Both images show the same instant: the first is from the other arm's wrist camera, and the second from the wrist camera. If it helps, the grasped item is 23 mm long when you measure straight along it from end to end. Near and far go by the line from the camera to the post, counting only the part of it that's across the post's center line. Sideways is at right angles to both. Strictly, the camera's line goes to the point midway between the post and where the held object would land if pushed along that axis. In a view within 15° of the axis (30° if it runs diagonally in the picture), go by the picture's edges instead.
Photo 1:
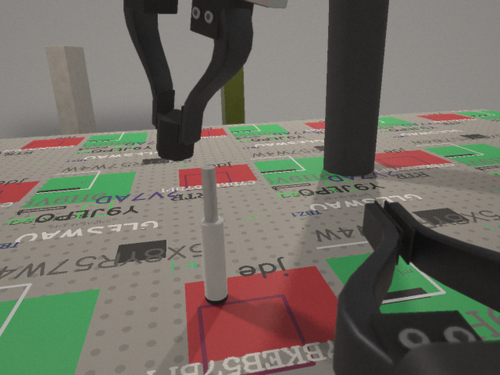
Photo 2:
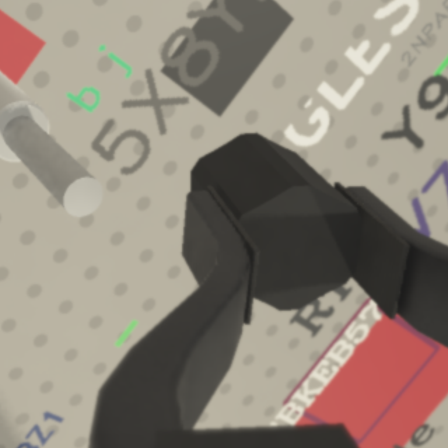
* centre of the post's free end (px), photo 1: (208, 167)
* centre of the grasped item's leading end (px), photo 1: (174, 152)
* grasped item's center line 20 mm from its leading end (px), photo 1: (176, 121)
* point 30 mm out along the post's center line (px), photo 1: (204, 111)
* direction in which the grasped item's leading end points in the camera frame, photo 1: [-0.16, 0.85, 0.51]
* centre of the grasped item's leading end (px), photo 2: (244, 188)
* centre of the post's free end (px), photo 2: (83, 197)
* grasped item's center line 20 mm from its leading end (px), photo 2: (287, 240)
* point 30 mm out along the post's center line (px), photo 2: (173, 288)
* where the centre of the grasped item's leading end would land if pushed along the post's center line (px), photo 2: (234, 181)
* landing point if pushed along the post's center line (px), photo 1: (175, 157)
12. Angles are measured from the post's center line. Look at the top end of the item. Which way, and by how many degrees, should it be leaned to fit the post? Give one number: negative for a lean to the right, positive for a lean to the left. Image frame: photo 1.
+9°
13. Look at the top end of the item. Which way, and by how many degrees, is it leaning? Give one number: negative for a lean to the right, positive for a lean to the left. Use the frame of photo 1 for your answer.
-9°
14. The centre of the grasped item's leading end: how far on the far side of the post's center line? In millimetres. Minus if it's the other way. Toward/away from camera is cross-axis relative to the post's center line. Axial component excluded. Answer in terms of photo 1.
25
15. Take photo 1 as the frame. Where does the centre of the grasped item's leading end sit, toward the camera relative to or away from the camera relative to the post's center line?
away
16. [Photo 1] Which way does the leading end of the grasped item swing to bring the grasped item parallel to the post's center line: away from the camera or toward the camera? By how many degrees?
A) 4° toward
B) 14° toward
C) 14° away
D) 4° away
B
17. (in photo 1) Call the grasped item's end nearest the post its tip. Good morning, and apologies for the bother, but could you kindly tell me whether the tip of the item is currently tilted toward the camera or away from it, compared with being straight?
Away
